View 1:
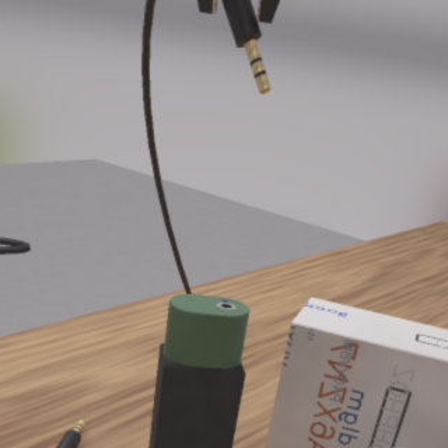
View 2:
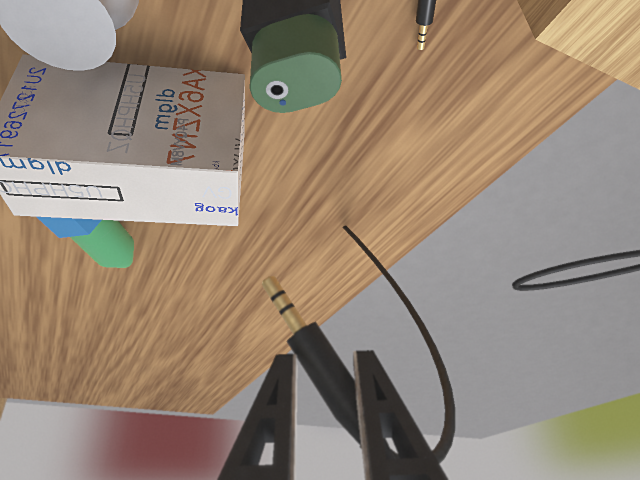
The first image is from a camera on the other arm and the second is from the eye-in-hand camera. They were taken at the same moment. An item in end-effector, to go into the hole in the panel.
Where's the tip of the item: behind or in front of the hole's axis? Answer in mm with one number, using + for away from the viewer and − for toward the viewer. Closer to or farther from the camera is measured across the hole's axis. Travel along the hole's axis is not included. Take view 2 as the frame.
0.4
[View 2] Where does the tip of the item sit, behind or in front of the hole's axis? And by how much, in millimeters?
0.4 mm behind
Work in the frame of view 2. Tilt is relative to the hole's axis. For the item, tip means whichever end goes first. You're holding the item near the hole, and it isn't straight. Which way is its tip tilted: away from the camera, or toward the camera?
toward
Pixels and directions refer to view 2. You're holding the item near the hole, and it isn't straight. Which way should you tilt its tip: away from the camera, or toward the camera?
away
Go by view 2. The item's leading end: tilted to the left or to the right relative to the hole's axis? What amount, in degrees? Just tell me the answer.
32.8 degrees left
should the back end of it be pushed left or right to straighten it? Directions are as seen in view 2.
left
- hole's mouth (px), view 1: (226, 306)
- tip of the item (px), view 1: (265, 92)
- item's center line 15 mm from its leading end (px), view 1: (247, 36)
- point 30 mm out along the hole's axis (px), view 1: (241, 212)
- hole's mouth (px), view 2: (277, 90)
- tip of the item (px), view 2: (267, 278)
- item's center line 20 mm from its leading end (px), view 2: (316, 355)
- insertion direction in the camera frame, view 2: [-0.04, -0.83, 0.55]
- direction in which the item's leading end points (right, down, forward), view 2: [-0.55, -0.79, 0.26]
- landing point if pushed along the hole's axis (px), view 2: (272, 90)
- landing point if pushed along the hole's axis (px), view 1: (230, 306)
